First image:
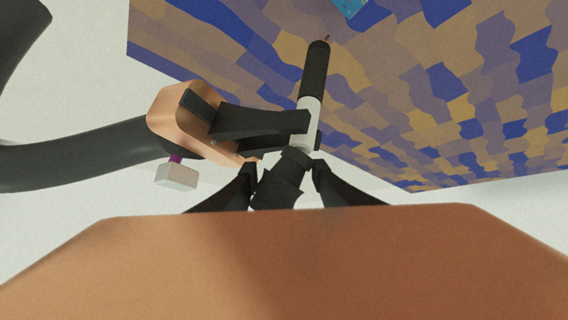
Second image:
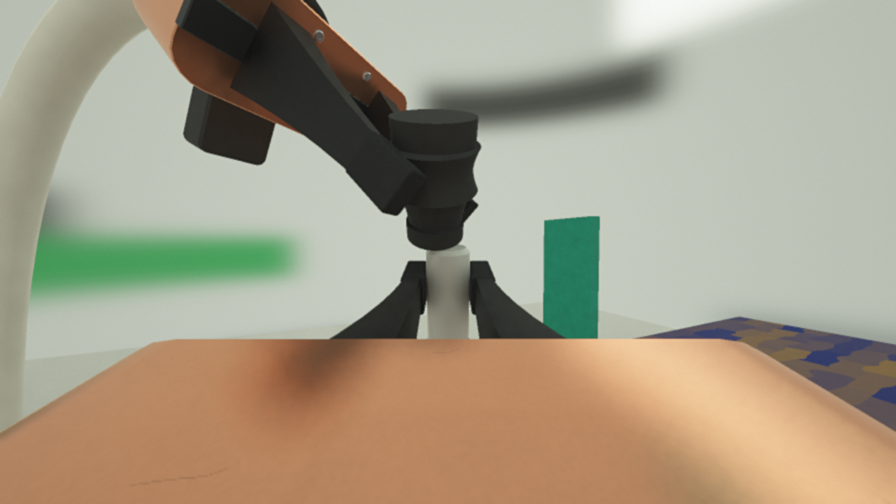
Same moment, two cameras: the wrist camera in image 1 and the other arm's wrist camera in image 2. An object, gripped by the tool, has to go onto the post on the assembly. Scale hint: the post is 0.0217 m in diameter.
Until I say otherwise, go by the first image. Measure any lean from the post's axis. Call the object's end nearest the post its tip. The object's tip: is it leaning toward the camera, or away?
toward
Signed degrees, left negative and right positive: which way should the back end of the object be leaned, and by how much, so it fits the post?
+20.3°
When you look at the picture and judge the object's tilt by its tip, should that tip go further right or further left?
The tip should go further left.
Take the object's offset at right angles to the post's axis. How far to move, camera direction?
7 mm away from the camera.
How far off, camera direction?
7 mm too close to the camera.
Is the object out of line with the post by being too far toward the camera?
Yes
